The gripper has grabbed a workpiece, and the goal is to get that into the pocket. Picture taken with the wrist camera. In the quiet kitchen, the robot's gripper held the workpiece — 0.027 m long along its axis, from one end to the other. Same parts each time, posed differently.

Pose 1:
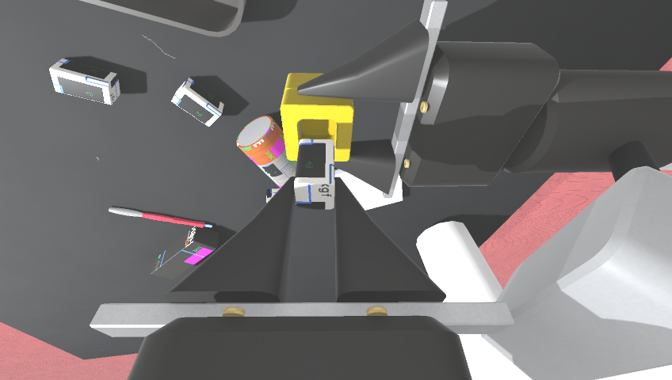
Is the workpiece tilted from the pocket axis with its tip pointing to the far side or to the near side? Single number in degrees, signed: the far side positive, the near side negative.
0
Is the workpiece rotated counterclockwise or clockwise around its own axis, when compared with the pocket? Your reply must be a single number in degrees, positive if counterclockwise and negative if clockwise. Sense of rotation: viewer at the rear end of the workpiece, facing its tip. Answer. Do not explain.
0
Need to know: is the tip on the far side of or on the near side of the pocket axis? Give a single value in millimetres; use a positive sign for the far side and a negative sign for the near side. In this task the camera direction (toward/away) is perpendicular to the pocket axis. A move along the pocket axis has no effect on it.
0
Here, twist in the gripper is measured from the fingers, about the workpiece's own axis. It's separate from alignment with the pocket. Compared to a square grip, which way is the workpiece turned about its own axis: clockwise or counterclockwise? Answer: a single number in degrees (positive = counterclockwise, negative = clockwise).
0
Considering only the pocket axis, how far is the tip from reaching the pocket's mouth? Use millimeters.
12 mm

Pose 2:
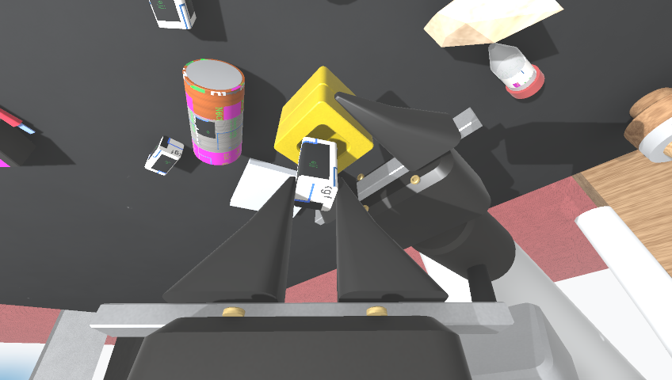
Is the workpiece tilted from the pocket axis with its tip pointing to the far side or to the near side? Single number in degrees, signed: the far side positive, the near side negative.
0
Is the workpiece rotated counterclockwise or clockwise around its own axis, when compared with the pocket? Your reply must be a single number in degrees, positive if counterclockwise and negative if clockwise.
30
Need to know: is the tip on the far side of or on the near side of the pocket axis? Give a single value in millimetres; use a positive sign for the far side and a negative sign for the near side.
3
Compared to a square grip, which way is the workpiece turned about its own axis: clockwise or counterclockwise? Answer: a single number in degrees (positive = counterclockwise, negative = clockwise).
-13
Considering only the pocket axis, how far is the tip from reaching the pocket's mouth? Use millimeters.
0 mm

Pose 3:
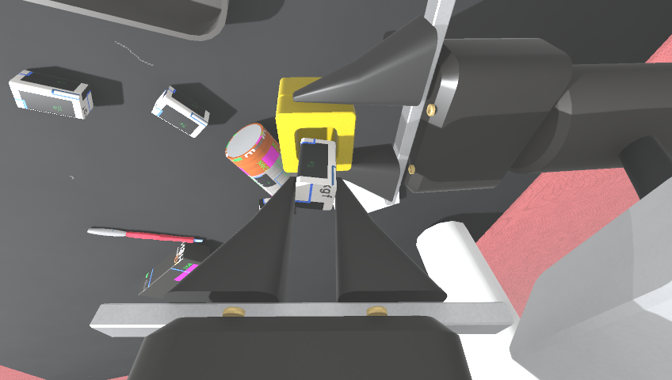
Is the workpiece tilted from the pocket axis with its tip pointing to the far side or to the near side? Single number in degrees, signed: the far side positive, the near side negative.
0
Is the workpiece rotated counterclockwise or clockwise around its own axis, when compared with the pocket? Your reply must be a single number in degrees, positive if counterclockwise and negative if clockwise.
-7
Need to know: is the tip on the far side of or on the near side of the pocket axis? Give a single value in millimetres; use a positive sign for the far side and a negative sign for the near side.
3
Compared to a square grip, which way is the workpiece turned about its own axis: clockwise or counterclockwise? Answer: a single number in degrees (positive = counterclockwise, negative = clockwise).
-7
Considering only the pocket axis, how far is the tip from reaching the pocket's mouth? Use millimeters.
1 mm

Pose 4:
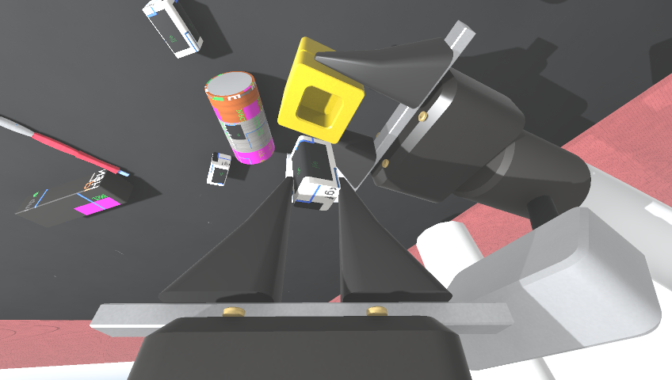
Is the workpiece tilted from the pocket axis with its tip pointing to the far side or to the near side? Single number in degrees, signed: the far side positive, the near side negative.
-3
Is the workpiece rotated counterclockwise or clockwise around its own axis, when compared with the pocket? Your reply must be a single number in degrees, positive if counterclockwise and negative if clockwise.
0
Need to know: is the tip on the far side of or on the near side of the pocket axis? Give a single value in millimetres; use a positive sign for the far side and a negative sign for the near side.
10
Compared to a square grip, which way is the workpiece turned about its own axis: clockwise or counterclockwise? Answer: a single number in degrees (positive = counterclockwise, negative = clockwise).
-23
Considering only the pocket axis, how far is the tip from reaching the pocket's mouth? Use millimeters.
20 mm
